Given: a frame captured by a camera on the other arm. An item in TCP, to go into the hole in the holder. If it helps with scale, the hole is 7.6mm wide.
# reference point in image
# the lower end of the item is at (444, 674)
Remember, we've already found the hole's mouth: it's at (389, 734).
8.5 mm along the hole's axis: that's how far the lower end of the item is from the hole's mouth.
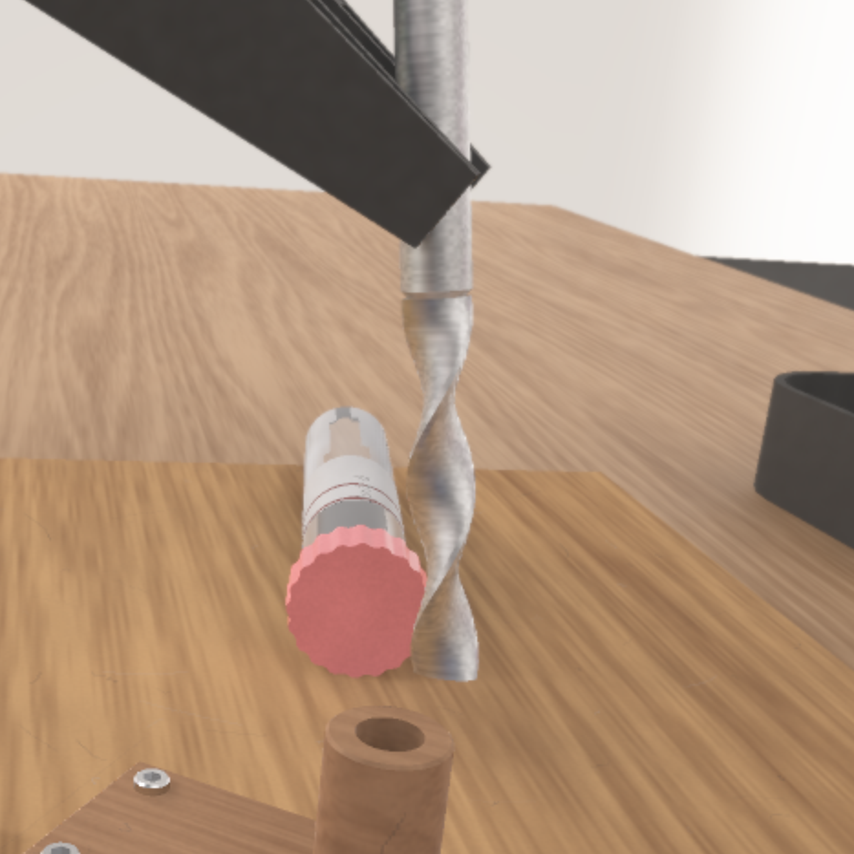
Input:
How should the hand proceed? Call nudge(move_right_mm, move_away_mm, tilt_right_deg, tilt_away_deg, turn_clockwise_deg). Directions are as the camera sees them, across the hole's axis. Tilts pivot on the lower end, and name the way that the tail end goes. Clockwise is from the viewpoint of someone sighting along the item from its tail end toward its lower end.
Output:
nudge(-5.0, 1.5, 8, -6, 0)
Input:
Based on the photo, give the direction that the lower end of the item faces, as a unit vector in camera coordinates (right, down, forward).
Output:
[0.05, 0.98, 0.18]
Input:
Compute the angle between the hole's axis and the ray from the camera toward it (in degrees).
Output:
62 deg
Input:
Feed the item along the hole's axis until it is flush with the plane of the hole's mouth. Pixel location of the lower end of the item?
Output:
(435, 747)
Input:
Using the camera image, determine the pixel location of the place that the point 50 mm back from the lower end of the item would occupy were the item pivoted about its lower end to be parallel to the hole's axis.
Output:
(506, 188)
